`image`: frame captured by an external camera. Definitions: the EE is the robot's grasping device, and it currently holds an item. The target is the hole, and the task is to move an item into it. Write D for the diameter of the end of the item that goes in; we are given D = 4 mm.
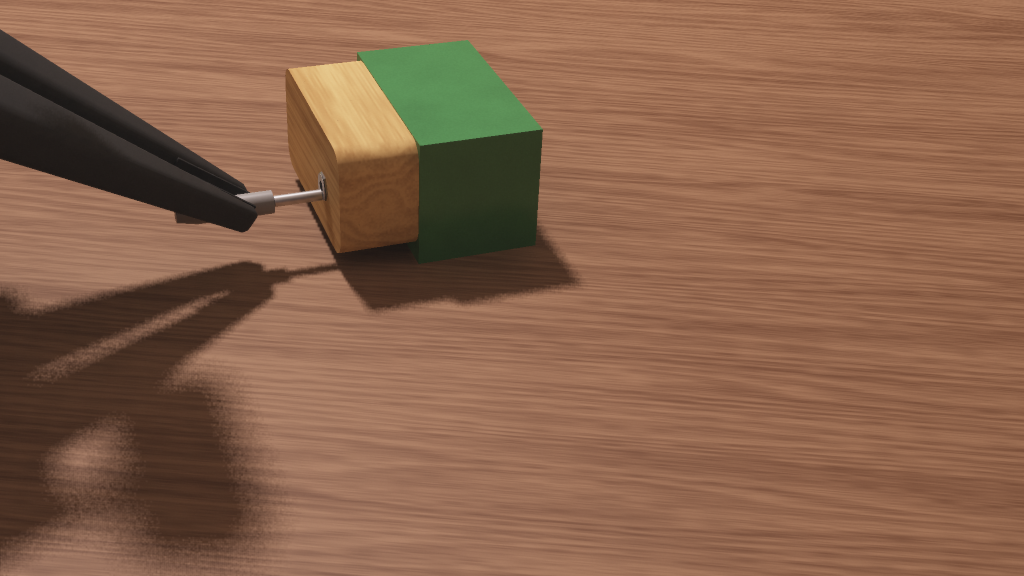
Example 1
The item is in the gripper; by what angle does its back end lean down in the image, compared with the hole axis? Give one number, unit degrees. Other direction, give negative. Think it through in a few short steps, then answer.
Tip at (322, 194)
50 mm back along its center line: (180, 214)
If it were straight, that would be at (180, 214)
The difference has a component of 0.0 px up in the image
At about 2.93 px/mm, that's 0.0 / 2.93 = 0.0 mm
Its back end leans asin(0.0 / 50) = 0° that way
So: 0

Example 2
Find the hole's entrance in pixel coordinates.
(321, 186)

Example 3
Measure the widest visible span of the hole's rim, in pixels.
12 px

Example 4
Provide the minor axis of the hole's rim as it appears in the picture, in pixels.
2 px

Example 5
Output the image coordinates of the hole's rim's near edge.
(322, 186)

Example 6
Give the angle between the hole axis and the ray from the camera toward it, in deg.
78 degrees

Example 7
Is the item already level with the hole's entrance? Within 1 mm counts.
yes

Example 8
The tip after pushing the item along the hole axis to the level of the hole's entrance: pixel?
(322, 194)
